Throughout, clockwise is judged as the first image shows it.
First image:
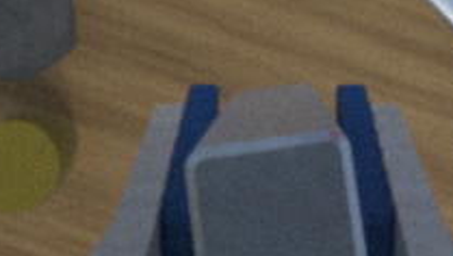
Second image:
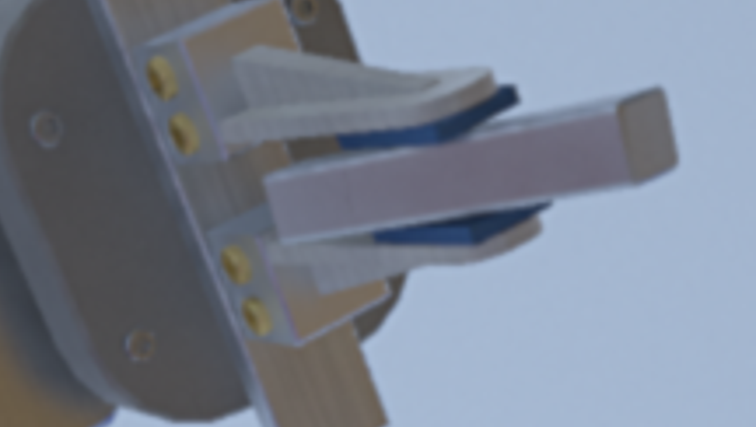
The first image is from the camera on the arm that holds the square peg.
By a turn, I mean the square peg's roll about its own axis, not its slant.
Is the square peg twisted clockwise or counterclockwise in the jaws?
Counterclockwise
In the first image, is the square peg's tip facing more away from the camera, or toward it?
Away
